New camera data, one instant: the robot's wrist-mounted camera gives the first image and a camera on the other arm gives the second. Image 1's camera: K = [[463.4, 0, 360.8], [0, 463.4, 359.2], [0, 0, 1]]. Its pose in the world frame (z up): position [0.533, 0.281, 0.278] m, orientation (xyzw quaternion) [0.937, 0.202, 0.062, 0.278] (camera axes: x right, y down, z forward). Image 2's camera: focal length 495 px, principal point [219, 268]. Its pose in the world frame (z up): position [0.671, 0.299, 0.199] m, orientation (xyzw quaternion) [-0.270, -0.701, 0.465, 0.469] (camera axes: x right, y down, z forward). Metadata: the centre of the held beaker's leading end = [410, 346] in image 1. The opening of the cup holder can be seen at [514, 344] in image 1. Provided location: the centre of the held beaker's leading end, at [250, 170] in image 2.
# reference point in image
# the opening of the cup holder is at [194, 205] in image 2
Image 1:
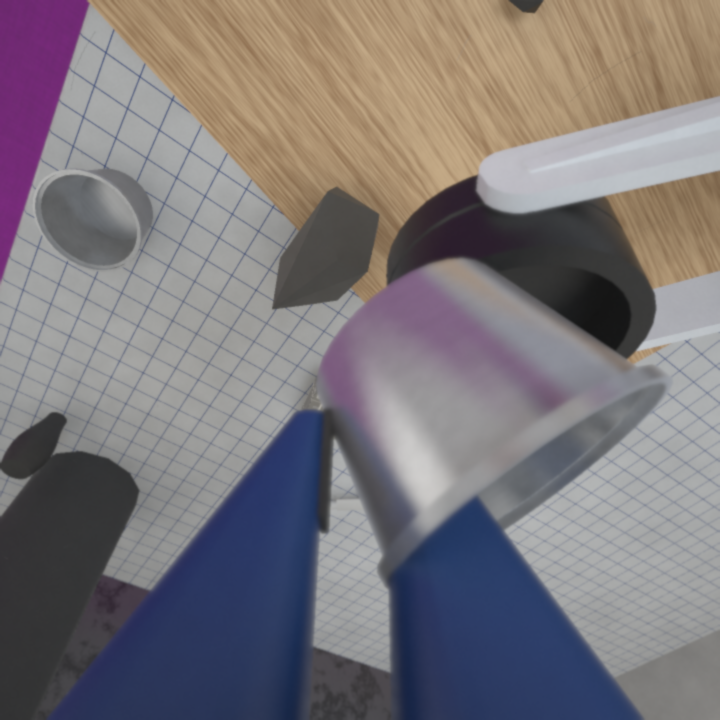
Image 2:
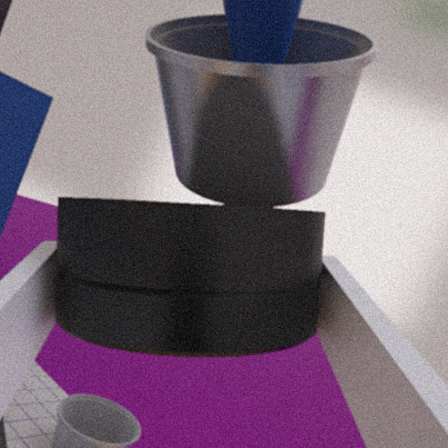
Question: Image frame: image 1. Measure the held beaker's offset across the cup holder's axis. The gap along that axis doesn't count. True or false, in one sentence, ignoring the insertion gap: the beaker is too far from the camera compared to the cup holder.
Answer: False, it is not too far from the camera.
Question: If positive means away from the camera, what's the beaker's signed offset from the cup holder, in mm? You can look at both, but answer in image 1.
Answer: -17 mm
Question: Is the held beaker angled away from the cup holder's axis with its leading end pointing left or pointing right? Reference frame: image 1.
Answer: Left
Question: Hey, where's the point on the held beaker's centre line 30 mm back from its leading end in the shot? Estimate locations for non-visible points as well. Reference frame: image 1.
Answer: [524, 488]
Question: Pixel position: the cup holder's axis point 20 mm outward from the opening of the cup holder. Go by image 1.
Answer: [534, 430]
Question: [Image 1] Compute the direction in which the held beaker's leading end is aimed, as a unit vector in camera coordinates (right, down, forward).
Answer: [-0.49, -0.70, 0.52]
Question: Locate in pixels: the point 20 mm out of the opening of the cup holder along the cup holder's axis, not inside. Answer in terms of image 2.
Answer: [198, 103]
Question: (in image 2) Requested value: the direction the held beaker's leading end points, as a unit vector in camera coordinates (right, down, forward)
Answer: [-0.03, 0.80, 0.59]
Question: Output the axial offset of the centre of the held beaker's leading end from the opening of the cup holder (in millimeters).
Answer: 9 mm
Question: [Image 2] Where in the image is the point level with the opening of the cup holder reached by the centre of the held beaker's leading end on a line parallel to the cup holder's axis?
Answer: [248, 209]
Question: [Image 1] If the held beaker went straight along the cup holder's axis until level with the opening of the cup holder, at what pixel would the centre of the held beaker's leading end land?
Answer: [408, 306]
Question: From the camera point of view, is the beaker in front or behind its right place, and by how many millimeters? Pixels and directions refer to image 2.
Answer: Behind, 23 mm
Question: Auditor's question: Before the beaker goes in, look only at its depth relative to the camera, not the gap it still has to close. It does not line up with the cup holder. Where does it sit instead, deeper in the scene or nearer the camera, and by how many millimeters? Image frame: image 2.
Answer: Deeper in the scene, 23 mm
